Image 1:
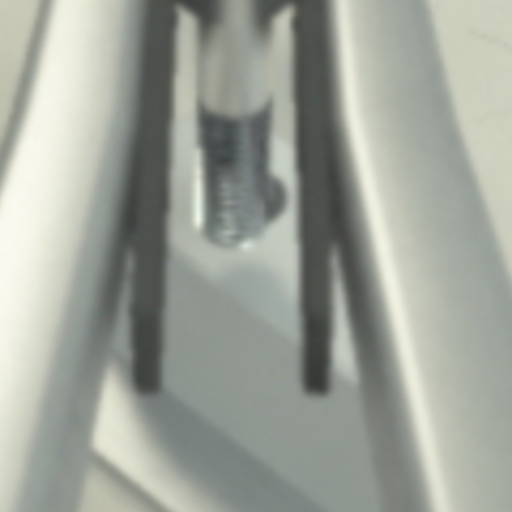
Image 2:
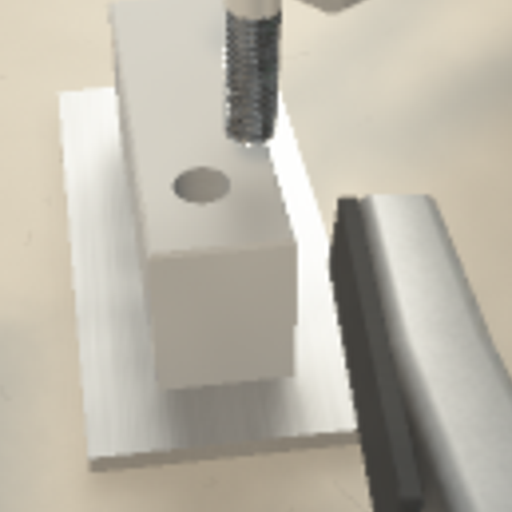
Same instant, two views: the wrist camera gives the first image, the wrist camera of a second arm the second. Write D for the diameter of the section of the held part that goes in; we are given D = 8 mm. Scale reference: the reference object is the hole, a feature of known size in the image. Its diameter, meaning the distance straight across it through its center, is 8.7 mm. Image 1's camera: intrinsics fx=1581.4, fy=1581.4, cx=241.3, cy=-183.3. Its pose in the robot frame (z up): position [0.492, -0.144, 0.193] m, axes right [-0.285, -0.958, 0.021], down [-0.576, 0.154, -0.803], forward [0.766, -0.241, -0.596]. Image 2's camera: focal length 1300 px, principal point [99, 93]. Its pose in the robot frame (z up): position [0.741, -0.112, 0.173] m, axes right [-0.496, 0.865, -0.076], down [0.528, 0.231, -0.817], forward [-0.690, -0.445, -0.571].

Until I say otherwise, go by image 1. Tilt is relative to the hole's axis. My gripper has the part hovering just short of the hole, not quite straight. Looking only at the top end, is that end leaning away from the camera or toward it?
Toward the camera.
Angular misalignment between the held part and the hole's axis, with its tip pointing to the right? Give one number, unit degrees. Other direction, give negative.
0.7
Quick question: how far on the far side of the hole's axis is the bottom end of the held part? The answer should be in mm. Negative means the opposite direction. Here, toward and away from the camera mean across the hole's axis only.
-8.7
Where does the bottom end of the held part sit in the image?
[233, 221]
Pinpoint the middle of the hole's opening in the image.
[251, 197]
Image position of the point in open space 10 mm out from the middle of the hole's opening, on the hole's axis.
[253, 138]
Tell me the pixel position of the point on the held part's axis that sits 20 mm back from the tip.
[234, 99]
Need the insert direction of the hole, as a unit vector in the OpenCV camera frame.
[-0.02, 0.80, 0.60]
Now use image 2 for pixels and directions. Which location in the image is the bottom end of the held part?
[250, 131]
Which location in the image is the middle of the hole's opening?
[201, 185]
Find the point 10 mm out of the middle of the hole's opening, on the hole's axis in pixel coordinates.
[199, 131]
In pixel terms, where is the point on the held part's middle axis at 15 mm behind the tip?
[252, 46]
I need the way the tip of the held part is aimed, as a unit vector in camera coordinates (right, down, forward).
[0.04, 0.83, 0.56]
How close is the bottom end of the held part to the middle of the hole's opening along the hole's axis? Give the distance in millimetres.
6.2 mm
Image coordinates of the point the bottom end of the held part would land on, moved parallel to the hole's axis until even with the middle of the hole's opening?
[250, 164]
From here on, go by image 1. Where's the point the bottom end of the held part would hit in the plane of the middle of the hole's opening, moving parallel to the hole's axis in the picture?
[232, 257]
